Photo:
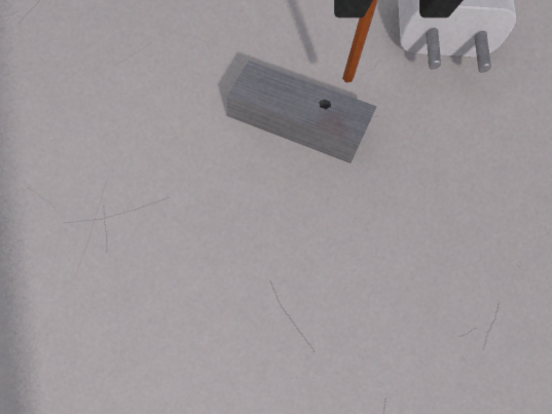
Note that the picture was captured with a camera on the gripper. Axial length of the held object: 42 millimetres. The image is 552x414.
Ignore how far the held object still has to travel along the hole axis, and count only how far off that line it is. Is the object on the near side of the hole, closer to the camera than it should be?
No

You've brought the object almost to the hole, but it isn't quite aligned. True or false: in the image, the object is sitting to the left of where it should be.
False

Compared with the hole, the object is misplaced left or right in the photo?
Right

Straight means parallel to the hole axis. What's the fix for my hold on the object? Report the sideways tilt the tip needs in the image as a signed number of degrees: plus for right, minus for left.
-2°

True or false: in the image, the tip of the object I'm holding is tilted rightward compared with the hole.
True
